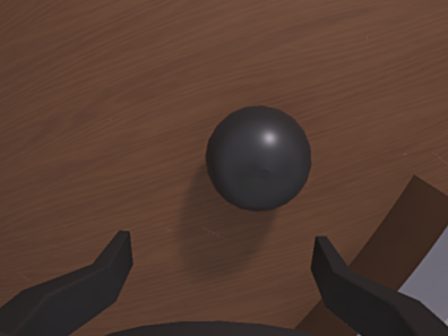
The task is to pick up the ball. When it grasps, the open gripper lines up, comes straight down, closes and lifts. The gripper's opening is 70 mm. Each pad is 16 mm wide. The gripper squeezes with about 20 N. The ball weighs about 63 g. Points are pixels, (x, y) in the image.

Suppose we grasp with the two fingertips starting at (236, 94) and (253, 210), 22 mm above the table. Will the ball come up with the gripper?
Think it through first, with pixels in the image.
Way in: clear.
The fingers overlap it by 37 mm from their tips.
Width at the pads: 58 mm
Once gripped, the pads press on it head-on.
Weight: about 63 g
Center of mass: (258, 158), 7 mm horizontally from the middle of where it's gripped
The pads can hold that.
Answer: Yes.
